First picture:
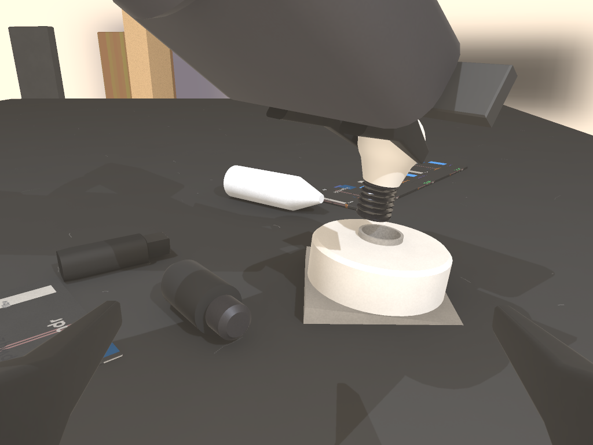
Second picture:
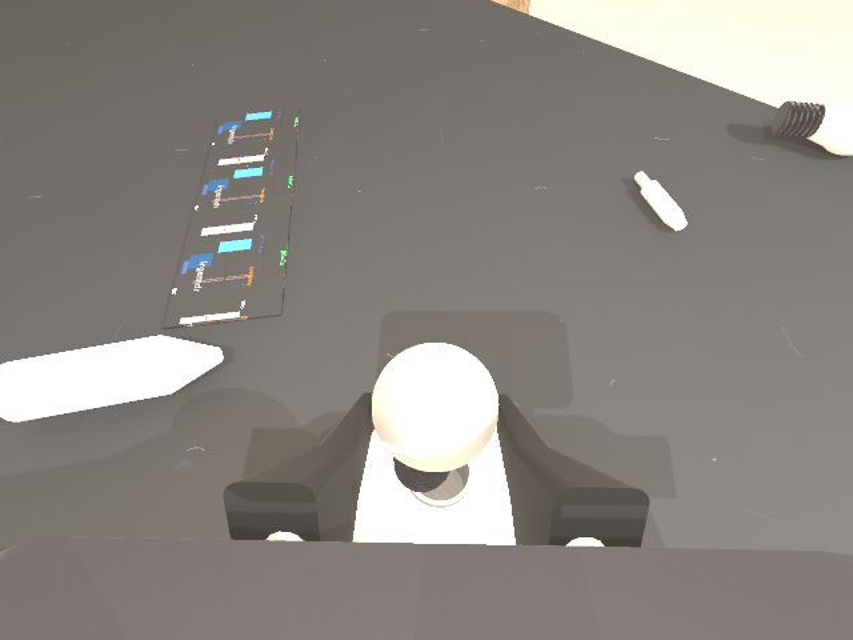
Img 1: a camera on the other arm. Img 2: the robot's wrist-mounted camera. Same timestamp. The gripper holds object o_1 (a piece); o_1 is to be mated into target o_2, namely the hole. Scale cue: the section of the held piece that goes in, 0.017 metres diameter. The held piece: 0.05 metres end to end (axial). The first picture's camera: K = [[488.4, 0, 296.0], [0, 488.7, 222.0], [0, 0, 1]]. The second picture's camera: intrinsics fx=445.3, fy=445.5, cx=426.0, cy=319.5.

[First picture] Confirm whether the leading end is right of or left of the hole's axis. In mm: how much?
5 mm left
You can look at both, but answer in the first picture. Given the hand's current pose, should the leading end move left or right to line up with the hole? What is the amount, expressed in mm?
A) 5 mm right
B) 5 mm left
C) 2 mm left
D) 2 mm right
A
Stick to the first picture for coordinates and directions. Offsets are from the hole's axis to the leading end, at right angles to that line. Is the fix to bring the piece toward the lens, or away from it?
Toward the lens, 3 mm.
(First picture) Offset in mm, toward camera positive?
-3 mm
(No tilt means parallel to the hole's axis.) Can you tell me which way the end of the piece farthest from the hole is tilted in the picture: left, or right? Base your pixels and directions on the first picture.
Right
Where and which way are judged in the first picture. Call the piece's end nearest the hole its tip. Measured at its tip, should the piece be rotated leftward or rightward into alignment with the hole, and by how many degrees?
Rightward, 4°
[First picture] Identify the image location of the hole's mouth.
(381, 232)
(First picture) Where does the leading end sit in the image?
(372, 215)
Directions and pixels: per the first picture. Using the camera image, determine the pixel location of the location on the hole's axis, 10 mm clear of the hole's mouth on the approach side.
(384, 211)
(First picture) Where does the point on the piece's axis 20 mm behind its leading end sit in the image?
(382, 174)
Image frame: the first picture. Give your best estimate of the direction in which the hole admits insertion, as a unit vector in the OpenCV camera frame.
[-0.11, 0.93, 0.34]
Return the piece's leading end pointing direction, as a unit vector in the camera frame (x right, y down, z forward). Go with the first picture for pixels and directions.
[-0.17, 0.91, 0.37]
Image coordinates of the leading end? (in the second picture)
(421, 464)
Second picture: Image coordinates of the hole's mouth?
(439, 469)
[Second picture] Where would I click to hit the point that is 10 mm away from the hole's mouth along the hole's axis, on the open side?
(441, 457)
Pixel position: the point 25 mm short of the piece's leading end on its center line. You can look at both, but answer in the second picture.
(430, 426)
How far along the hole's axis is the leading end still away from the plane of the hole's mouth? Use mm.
6 mm
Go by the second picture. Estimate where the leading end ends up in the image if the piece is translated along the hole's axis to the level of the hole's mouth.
(421, 472)
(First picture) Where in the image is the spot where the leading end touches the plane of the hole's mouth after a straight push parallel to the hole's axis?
(370, 228)
